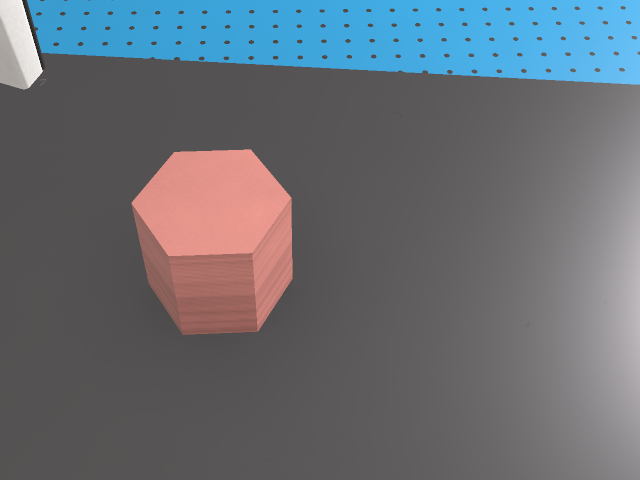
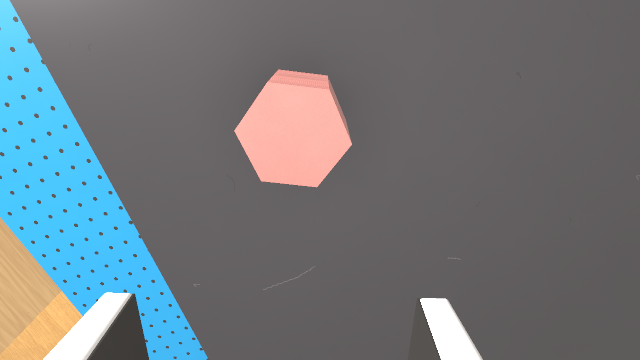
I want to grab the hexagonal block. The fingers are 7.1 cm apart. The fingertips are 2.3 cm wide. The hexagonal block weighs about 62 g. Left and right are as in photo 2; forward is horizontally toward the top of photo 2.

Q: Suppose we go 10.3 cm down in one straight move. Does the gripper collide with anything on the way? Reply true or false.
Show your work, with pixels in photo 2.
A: Path of the gripper's tip: (277, 330) to (298, 179)
Height above the table: 11.9 cm to 1.6 cm
Nothing is in the way.
Answer: false
